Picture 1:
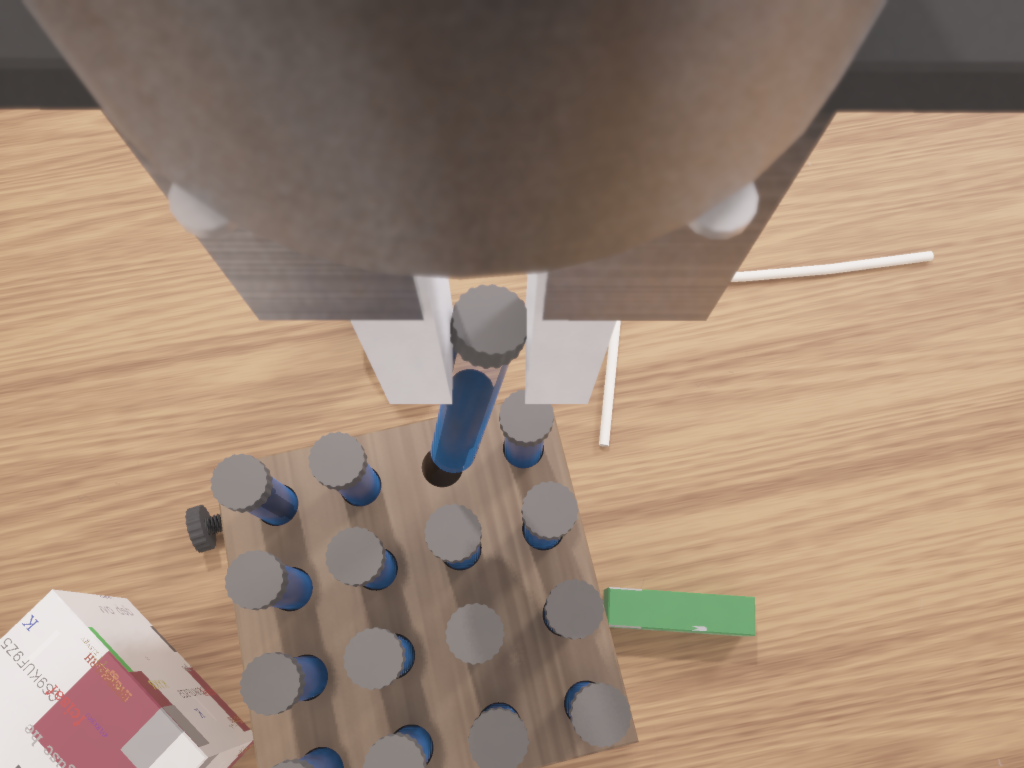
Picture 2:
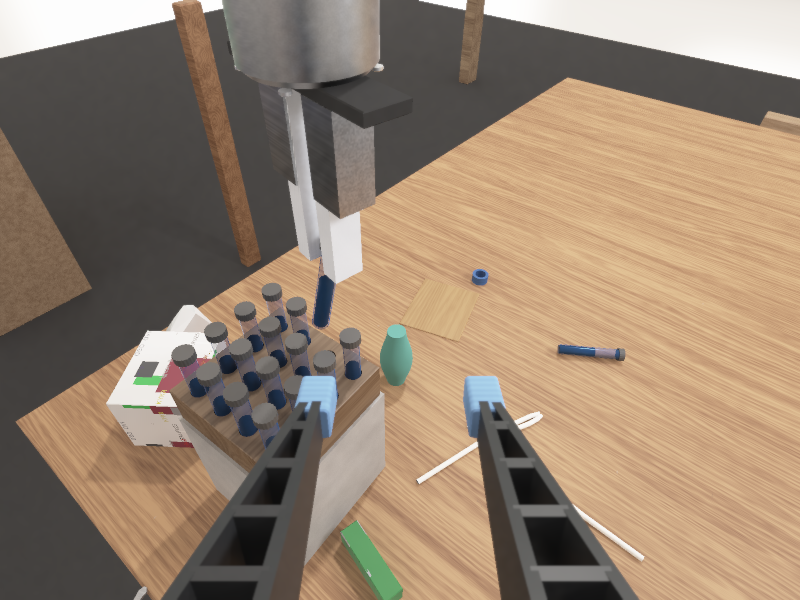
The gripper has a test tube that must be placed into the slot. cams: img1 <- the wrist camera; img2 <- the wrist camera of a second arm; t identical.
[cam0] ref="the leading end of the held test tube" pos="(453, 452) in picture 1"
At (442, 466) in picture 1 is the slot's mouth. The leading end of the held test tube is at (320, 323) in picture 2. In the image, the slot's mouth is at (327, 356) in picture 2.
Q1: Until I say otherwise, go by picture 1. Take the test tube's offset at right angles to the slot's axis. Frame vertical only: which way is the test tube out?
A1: Toward the bottom
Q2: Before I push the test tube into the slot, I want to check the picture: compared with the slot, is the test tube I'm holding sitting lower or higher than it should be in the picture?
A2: lower
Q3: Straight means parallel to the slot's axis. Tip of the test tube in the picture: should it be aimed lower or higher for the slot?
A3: higher
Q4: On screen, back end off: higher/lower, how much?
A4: Higher, 8°
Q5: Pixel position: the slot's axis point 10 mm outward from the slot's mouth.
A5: (440, 459)
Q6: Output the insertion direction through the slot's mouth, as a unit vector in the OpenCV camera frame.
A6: [-0.01, 0.28, 0.96]
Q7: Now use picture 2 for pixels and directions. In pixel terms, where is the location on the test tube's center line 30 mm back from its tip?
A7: (325, 289)
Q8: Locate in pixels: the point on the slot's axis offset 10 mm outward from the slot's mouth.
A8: (326, 347)
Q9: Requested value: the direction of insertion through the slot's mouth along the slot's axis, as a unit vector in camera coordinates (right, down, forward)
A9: [-0.01, 0.72, 0.69]
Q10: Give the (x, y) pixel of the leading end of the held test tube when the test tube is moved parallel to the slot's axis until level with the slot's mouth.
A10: (326, 364)
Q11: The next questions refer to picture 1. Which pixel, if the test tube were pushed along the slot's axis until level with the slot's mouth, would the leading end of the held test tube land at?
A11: (460, 482)
